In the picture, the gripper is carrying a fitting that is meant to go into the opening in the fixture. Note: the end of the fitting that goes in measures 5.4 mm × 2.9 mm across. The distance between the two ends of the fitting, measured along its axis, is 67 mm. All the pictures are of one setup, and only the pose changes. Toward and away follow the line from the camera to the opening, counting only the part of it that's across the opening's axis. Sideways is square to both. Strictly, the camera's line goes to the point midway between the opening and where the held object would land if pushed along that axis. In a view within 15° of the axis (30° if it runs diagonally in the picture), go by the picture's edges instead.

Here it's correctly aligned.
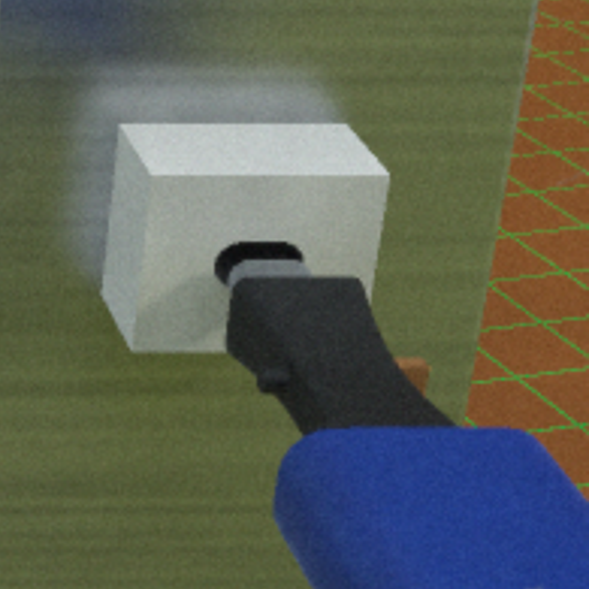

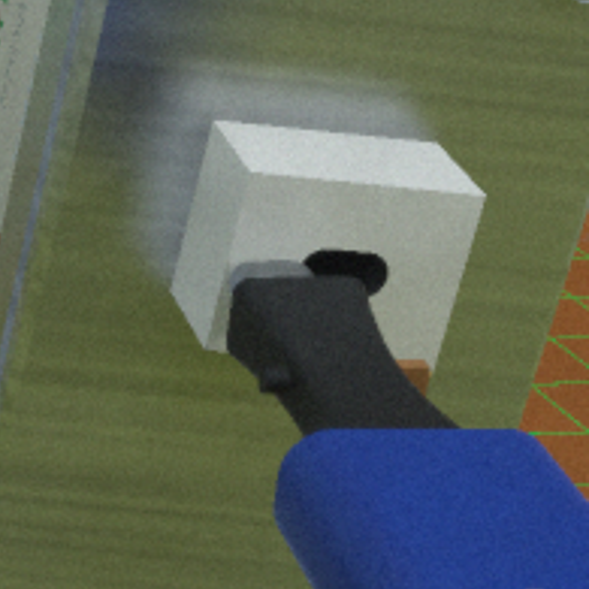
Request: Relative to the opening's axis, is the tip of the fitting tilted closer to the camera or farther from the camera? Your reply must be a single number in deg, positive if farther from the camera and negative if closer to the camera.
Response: 0.1
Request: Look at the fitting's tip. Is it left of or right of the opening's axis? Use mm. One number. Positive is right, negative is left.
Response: -4.1
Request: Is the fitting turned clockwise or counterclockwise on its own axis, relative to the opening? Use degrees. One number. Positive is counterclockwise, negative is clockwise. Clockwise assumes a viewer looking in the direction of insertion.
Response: 6.6
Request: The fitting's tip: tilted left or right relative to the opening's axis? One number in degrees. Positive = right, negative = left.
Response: 0.0

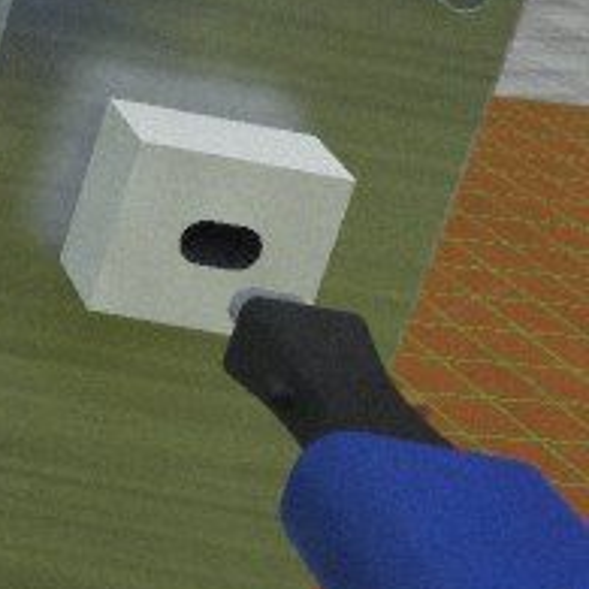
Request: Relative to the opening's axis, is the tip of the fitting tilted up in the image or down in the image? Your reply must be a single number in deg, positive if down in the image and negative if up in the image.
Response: 0.3
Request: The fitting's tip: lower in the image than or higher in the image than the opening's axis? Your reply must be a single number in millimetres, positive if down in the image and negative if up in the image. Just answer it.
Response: 0.0
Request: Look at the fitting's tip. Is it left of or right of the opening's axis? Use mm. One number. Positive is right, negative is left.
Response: 0.0
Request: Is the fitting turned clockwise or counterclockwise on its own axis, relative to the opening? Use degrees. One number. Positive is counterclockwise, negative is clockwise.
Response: 0.0
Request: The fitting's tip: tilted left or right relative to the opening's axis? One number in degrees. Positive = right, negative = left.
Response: 0.0

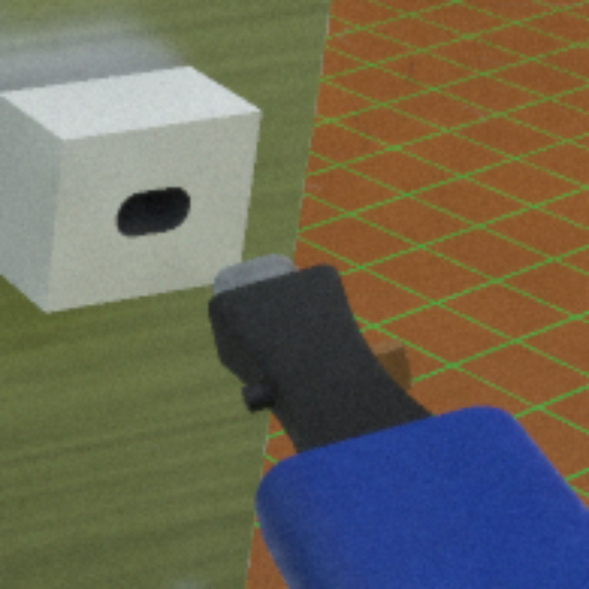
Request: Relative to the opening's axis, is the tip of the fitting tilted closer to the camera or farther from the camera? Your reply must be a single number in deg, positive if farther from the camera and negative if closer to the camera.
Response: 15.0
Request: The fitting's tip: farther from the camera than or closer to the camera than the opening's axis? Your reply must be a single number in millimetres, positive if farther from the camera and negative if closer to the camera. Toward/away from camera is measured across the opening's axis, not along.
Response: 1.2
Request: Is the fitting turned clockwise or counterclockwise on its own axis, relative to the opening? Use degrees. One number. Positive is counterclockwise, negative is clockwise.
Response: 17.8
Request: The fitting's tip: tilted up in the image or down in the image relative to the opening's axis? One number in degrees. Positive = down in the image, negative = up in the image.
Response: -10.8

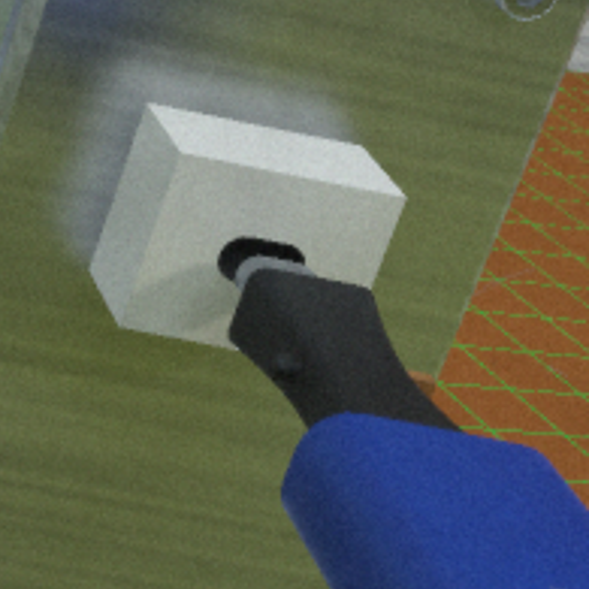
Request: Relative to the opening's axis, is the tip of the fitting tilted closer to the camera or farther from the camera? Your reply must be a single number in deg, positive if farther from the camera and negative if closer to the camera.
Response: -0.1
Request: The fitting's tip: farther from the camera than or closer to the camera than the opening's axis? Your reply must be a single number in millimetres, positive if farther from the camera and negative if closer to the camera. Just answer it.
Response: 0.2
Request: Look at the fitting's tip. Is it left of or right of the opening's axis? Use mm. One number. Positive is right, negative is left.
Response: 0.1
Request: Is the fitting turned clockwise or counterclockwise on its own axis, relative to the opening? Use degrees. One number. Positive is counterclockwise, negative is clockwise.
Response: 0.0
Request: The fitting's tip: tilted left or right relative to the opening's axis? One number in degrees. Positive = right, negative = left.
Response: 0.3

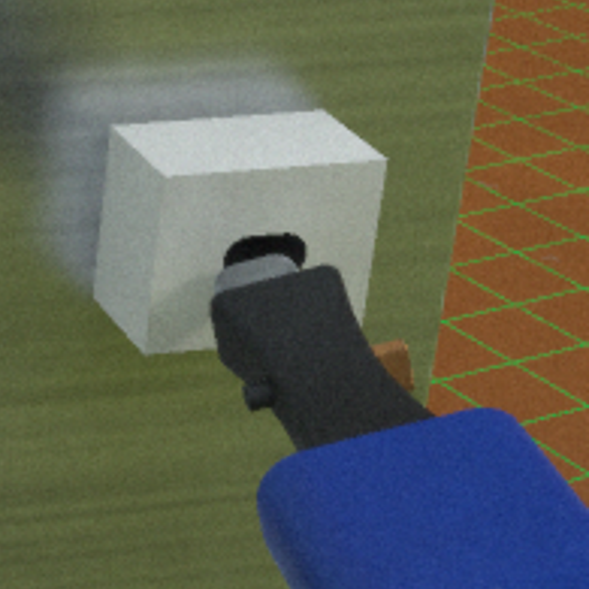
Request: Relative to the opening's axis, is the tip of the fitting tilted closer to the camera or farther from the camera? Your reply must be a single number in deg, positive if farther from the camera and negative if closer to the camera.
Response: 7.0
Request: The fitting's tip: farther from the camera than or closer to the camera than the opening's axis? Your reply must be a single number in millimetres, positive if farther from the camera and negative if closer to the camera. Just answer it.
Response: -0.8
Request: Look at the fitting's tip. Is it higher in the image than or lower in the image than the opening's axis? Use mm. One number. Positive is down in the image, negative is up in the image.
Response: 1.4
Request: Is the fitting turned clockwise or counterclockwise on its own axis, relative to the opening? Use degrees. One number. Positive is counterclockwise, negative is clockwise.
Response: 16.5
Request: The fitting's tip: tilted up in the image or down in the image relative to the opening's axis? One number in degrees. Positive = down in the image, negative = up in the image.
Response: -6.7
